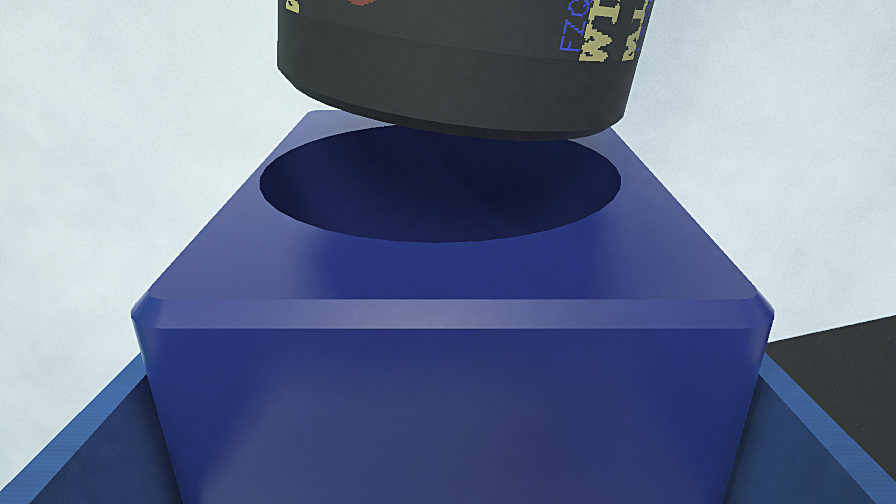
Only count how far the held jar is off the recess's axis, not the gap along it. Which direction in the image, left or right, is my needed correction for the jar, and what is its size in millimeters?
Left, 2.0 mm

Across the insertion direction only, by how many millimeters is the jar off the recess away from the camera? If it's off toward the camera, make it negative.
+5.5 mm

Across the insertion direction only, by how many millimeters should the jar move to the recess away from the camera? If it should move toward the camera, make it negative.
-5.5 mm

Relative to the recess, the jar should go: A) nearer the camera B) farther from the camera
A

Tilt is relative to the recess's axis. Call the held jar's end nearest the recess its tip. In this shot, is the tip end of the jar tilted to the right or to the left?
It's tilted to the left.

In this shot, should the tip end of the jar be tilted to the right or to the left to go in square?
It should be tilted to the right.
